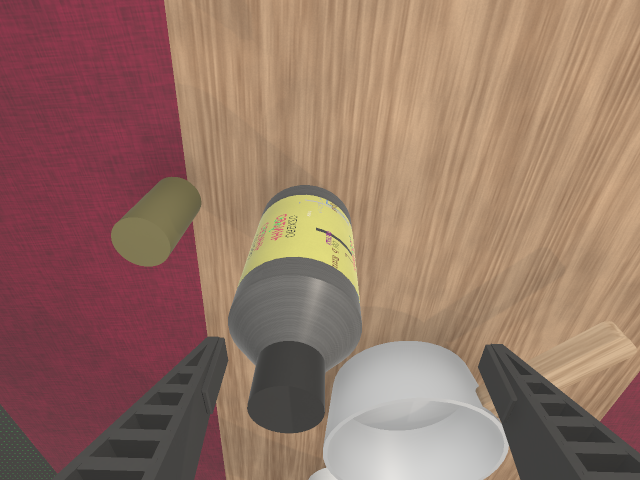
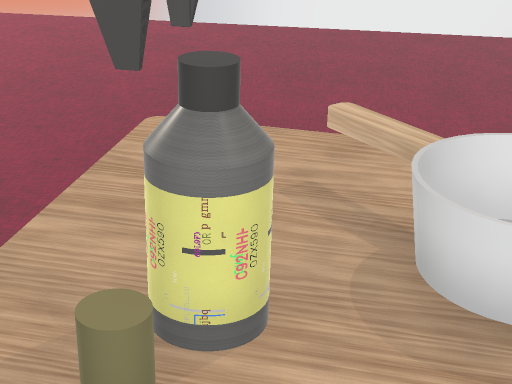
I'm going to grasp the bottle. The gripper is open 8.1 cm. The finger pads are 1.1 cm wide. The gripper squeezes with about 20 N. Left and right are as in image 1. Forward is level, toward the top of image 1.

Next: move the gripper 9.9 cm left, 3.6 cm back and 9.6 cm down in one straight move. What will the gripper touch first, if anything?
The bottle
